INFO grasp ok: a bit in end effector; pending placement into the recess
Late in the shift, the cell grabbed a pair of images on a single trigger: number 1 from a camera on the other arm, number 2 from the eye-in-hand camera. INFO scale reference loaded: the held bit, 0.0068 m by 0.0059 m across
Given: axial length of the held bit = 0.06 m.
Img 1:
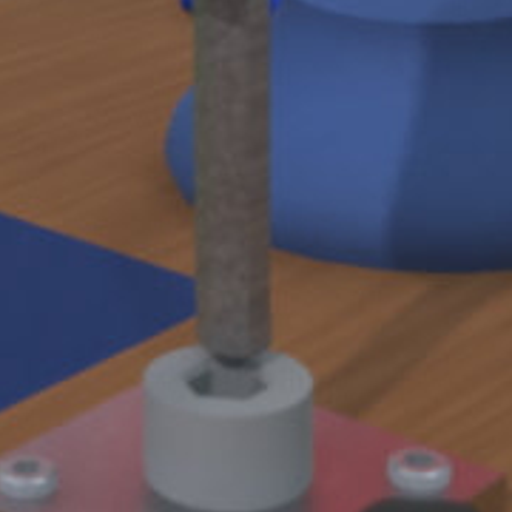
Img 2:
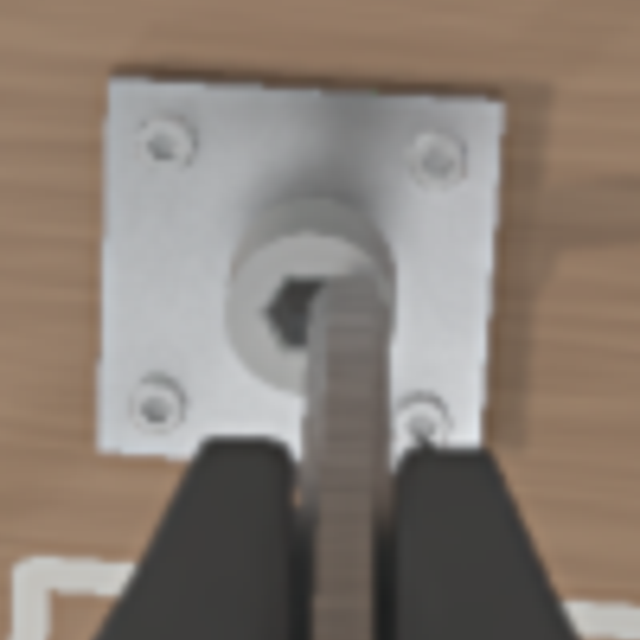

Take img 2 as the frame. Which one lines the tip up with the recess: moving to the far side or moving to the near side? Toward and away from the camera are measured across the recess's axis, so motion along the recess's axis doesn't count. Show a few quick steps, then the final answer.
Img 2: tip at (349, 305), recess at (310, 316)
Img 1: tip at (233, 347), recess at (227, 379)
Let g be the gap along the axis, d the offset away from img 2's camera, and s the offset to the right in img 2
s ≈ 3.3 mm
In img 2 it looks -1.2 mm out along the axis: 0.4 g + 0.92 d - 0.02 s = -1.2
In img 1 it looks 2.9 mm out along the axis: 0.9 g - 0.26 d + 0.34 s = 2.9
Solving: g = 1.4 mm, d = -1.9 mm
Final answer: far side
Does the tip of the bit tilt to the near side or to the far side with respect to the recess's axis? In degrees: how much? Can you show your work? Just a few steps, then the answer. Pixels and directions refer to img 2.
Tip at (349, 305)
50 mm back along its center line: (342, 614)
If it were straight, that would be at (342, 614)
The difference has a component of 0.0 px to the far side
At about 14.09 px/mm, that's 0.0 / 14.09 = 0.0 mm
Its rear end leans asin(0.0 / 50) = 0° that way
Final answer: 0 deg
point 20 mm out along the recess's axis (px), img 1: (226, 171)
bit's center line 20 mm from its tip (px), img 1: (232, 141)
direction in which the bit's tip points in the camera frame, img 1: [0.04, 0.97, 0.25]
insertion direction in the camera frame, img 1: [0.04, 0.97, 0.25]
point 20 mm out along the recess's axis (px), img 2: (303, 418)
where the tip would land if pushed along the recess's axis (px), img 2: (349, 298)
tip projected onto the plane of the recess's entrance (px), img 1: (233, 361)
